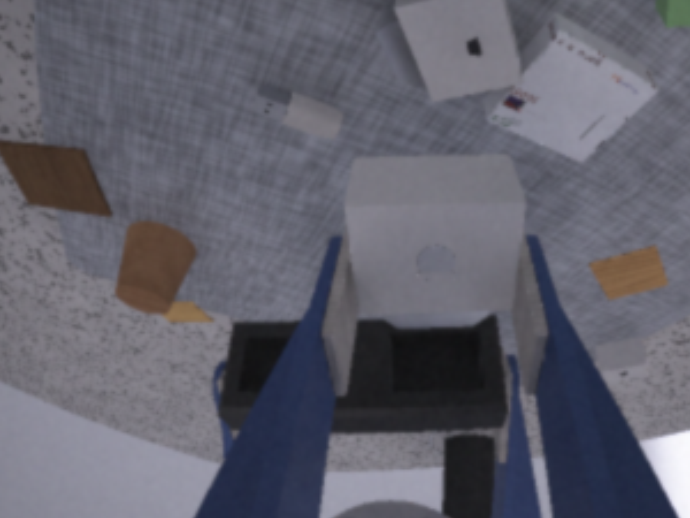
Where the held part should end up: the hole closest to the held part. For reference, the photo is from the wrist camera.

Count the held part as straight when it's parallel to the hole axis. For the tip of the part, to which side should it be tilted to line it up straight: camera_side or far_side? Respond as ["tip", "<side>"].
["tip", "far_side"]
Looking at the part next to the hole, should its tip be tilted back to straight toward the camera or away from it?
Its tip should be tilted back away from the camera.
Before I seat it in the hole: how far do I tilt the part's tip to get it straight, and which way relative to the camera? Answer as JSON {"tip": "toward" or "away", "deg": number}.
{"tip": "away", "deg": 15}
